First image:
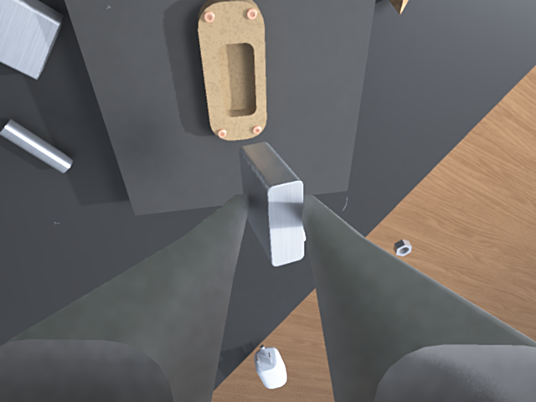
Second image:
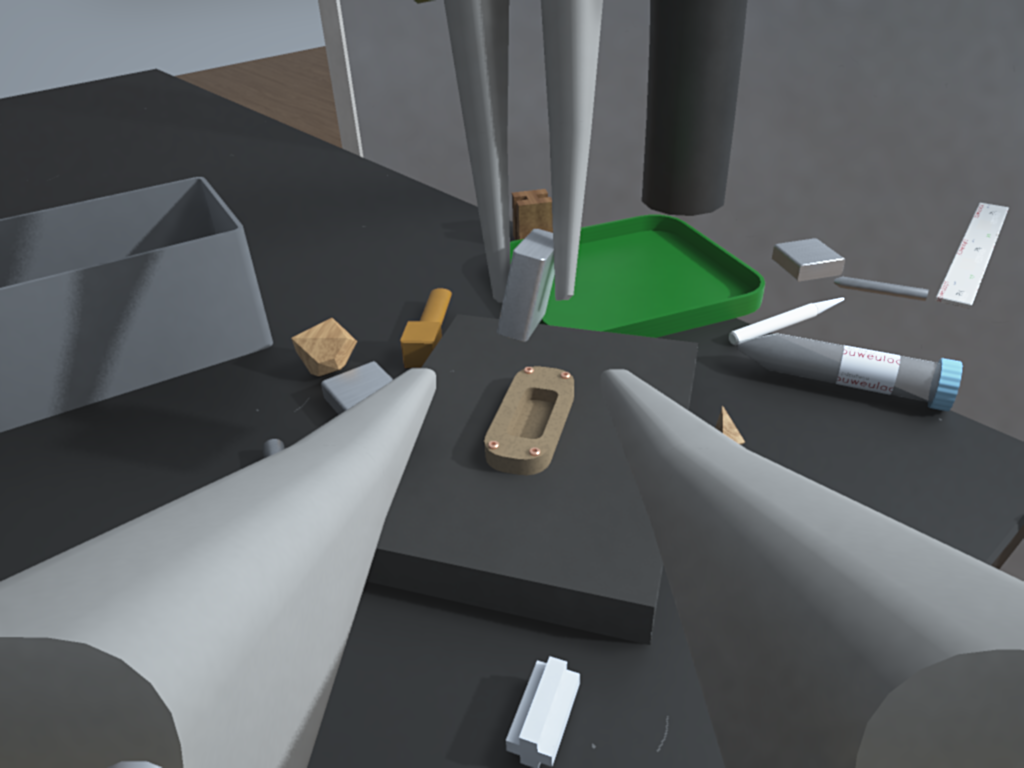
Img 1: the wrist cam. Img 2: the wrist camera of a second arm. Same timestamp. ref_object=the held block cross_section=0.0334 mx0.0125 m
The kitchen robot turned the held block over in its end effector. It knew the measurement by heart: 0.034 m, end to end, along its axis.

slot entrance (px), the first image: (238, 82)
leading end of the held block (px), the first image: (256, 181)
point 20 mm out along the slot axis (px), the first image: (242, 101)
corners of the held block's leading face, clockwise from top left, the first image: (237, 146), (268, 140), (272, 211), (245, 218)
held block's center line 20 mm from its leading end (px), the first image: (273, 205)
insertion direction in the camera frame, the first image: [-0.15, -0.65, 0.74]
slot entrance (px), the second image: (533, 412)
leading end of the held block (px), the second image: (521, 322)
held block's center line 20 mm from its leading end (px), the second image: (532, 276)
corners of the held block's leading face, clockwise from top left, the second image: (517, 304), (546, 312), (526, 343), (495, 333)
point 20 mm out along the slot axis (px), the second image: (532, 376)
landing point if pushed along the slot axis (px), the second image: (525, 433)
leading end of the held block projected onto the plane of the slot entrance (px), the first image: (241, 111)

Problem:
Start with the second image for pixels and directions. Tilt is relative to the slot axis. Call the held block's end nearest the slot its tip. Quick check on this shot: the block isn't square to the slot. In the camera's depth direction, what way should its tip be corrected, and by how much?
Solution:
Away from the camera, 6°

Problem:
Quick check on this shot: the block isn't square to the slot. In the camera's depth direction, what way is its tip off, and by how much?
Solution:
Toward the camera, 6°

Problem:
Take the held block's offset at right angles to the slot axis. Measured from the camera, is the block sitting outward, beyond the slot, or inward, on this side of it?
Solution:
Inward

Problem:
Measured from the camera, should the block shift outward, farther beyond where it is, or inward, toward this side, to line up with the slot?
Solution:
Outward

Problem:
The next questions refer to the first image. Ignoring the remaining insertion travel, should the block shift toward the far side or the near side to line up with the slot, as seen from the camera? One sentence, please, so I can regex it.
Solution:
It should shift toward the near side.

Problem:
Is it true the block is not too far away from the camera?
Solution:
No
